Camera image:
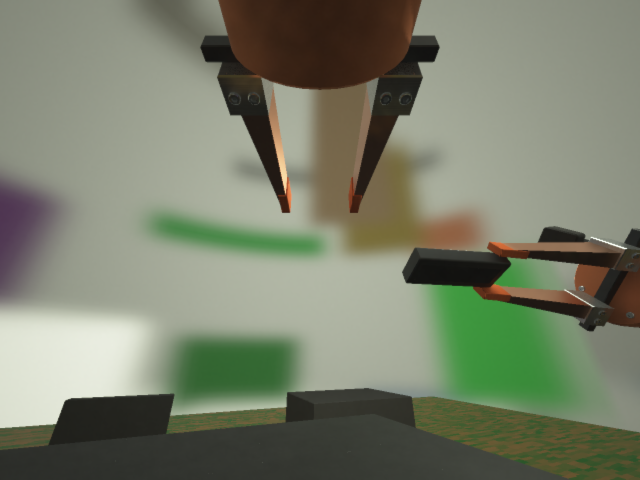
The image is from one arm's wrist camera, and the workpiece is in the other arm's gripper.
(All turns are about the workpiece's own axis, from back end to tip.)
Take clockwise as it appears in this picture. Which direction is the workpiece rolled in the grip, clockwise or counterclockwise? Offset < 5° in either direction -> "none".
clockwise

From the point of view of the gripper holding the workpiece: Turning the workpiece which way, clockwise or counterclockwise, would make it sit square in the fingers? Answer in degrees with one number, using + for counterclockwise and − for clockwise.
-22

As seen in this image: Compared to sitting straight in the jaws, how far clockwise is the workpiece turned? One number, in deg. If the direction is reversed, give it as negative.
22

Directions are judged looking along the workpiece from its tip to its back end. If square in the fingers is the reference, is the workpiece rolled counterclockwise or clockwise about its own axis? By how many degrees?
22° clockwise

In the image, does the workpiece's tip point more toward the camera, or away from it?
toward
